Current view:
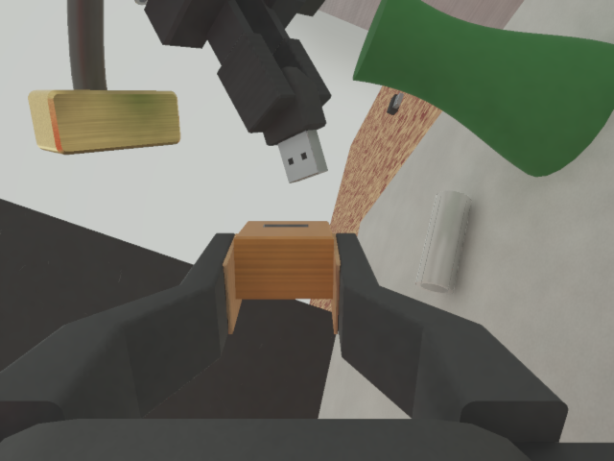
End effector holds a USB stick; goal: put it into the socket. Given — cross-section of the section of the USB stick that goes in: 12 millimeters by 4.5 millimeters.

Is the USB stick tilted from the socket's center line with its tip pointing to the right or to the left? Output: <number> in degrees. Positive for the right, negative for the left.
16

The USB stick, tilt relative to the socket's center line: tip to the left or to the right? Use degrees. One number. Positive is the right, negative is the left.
16

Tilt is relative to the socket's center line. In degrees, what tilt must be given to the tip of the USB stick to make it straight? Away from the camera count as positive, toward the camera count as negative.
+8°

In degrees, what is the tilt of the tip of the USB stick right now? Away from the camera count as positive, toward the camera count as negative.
-8°

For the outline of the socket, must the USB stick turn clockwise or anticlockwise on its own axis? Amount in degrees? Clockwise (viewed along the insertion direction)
Anticlockwise, 42°

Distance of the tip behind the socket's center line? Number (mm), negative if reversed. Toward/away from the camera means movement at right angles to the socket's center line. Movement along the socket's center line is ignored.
4.6

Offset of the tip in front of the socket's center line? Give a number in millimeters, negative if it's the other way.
-4.6

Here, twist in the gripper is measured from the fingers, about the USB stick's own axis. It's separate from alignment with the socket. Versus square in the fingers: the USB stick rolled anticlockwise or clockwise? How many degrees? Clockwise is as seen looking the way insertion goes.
0°

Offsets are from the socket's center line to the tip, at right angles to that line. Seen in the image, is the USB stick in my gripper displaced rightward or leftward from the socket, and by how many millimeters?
Rightward, 6.4 mm

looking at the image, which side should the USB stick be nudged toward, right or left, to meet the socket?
left

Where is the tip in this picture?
(308, 177)

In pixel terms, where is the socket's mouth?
(285, 225)

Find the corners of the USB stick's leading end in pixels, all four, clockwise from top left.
(288, 183), (318, 173), (328, 170), (298, 181)

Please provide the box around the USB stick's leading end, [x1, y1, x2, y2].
[288, 170, 328, 183]

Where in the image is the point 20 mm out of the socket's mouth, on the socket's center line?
(285, 152)

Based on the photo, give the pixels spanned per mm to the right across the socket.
3.6

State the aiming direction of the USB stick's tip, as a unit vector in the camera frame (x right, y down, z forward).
[0.28, 0.96, 0.06]

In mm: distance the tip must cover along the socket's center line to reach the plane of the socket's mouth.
12.9 mm

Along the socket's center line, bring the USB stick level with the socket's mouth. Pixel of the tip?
(308, 222)

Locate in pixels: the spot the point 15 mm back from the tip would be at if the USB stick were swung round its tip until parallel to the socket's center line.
(308, 122)
